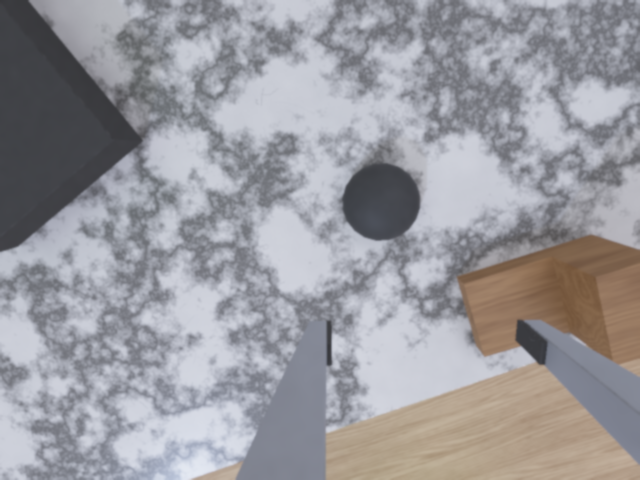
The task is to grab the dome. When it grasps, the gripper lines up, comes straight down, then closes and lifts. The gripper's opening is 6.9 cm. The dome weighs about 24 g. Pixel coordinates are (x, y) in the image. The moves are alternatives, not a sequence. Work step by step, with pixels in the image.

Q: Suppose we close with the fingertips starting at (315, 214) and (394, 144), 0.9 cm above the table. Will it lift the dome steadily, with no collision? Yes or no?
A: Way in: clear.
The fingers overlap it by 0.8 cm from their tips.
They meet a corner or a slope.
That's too steep for friction to hold.
Answer: No

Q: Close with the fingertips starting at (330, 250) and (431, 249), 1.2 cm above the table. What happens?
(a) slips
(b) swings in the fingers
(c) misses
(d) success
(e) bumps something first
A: Way in: clear.
Between the pads: nothing. They close 0.3 cm to the side of it.
Answer: c
